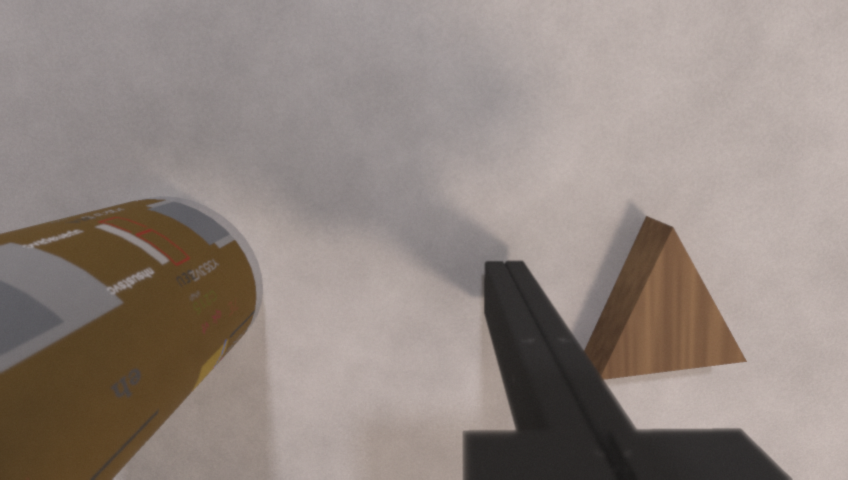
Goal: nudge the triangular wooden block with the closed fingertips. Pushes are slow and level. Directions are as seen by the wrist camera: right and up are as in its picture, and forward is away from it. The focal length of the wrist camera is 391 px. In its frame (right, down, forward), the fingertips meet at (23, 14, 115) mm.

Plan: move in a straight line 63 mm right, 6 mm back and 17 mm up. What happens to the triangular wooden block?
It slides, and turns clockwise by about 45° (seen from above).

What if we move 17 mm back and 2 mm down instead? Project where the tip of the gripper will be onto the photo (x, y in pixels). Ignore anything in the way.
(517, 304)

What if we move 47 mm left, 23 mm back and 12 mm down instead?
(323, 349)
